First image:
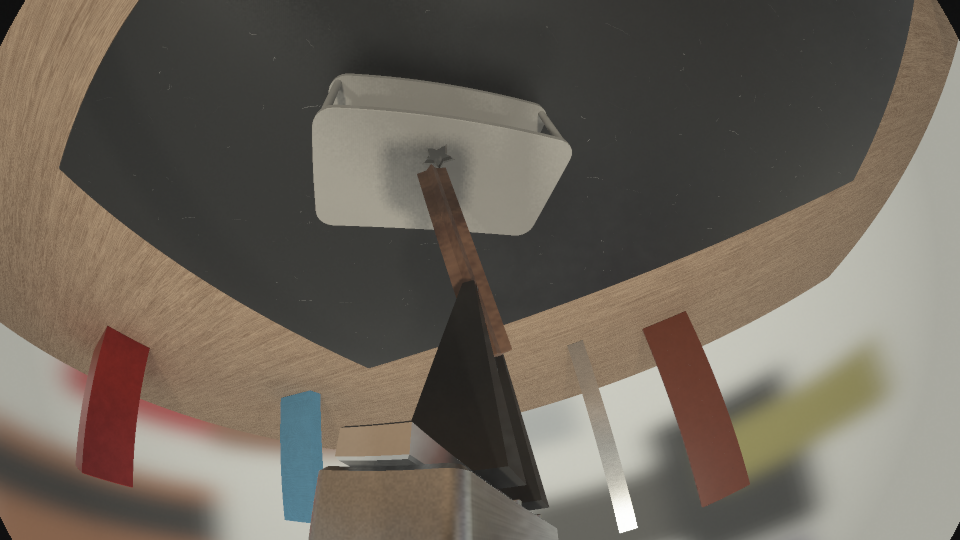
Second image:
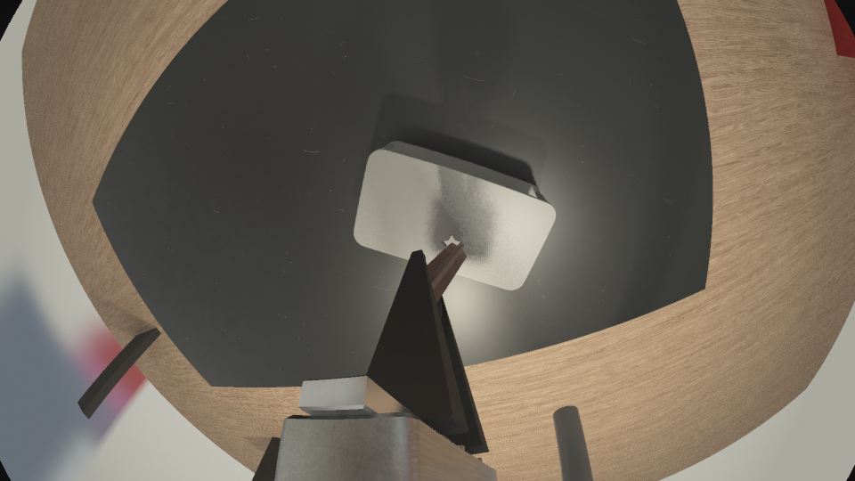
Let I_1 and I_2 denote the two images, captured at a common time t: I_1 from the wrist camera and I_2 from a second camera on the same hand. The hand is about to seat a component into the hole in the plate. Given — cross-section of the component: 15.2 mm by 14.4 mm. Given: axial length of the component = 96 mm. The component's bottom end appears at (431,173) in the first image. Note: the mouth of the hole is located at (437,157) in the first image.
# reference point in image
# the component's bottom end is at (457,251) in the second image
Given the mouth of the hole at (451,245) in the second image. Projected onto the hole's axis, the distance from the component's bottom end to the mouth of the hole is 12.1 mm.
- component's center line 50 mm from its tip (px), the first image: (460,257)
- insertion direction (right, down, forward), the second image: [0.11, -0.46, 0.88]
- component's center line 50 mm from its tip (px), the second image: (442,269)
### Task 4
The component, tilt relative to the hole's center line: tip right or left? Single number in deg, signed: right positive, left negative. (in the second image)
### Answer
9
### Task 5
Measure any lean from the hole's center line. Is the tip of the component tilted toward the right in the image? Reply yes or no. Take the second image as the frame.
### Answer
yes
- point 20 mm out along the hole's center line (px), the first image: (441,179)
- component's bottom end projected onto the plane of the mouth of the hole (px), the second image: (457,244)
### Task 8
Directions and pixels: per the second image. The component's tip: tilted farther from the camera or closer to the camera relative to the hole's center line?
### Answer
farther
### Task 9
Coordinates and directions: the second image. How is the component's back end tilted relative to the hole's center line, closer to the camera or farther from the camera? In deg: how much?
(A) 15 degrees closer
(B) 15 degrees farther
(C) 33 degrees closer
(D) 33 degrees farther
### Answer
A
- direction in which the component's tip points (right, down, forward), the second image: [0.26, -0.20, 0.94]
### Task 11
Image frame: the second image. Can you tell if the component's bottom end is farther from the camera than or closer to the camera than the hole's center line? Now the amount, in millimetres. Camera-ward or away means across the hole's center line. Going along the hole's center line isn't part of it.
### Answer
closer, 1 mm
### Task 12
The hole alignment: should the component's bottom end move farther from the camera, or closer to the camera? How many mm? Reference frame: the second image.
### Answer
farther, 1 mm
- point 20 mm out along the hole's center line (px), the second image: (450,257)
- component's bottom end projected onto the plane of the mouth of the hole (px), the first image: (429,160)
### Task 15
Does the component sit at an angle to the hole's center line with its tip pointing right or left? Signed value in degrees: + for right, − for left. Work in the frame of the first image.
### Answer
-8
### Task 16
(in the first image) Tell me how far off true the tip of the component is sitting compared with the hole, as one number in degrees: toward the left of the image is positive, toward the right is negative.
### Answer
8°
